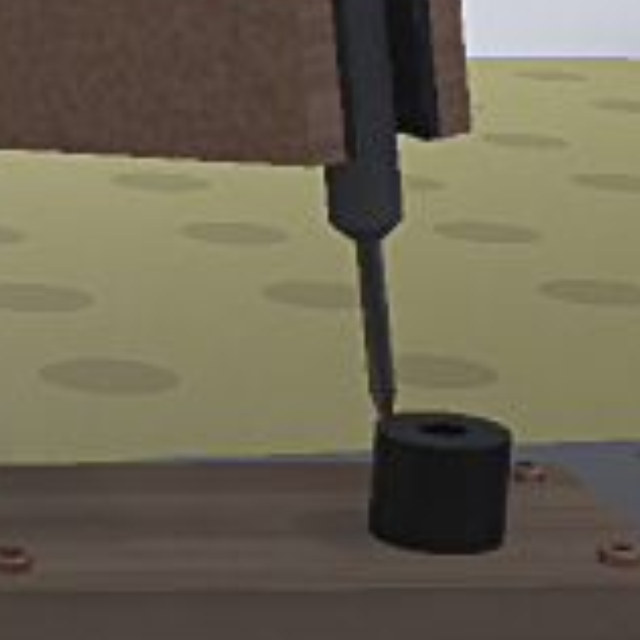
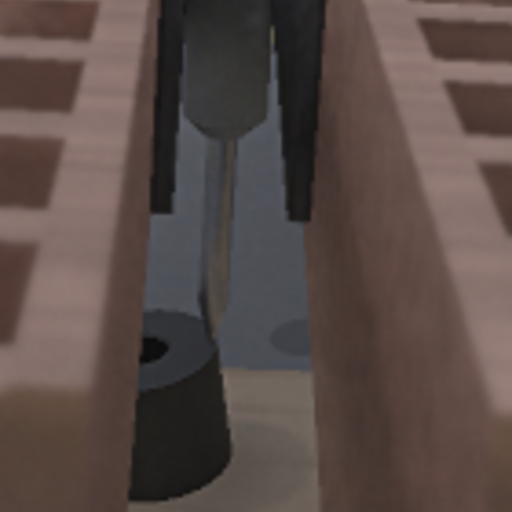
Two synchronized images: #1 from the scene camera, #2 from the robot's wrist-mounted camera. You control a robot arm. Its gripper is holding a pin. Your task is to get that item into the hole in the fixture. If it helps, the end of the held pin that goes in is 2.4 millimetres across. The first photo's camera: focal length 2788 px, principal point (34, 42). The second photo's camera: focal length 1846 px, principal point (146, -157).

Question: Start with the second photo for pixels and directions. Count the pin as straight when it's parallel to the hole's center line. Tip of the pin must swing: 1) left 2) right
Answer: 2
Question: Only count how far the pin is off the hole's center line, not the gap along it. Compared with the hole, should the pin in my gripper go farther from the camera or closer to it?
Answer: It should go farther from the camera.
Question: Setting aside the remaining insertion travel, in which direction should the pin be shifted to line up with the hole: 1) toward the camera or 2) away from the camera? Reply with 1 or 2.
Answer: 2
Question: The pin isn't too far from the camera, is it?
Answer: No, it isn't.
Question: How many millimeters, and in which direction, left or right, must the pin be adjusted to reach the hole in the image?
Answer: 5.5 mm, left
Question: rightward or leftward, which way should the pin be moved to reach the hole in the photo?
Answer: leftward
